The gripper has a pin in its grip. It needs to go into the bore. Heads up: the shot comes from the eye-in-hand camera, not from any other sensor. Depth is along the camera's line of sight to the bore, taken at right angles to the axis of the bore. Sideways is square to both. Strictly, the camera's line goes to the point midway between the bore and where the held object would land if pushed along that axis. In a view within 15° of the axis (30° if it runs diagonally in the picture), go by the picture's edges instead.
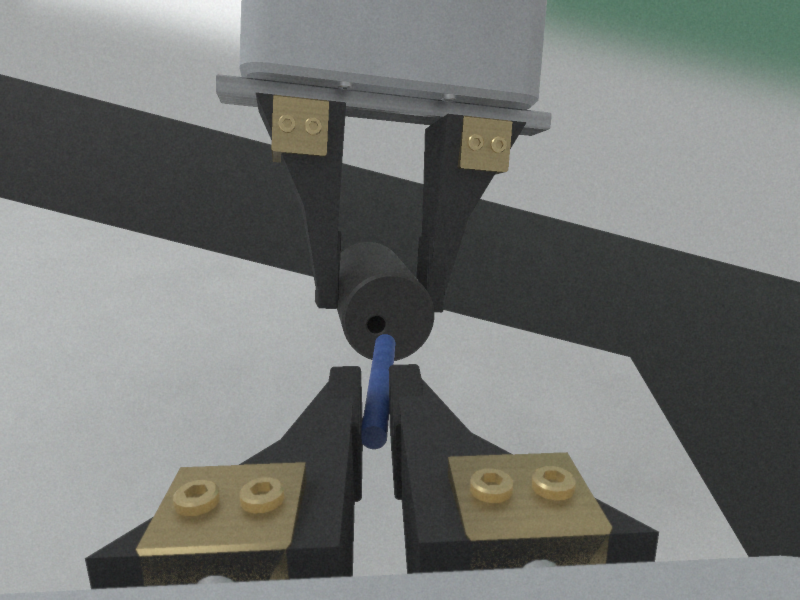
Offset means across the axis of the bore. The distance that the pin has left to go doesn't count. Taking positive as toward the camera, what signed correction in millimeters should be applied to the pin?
-3.7 mm
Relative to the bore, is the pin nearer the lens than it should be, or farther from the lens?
Nearer
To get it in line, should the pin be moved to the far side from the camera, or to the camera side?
To the far side from the camera, 3.7 mm.
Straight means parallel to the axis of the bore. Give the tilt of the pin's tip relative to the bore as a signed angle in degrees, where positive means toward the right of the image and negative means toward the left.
+13°
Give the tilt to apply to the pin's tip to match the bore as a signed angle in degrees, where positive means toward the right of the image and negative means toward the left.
-13°
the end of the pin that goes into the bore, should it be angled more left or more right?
left
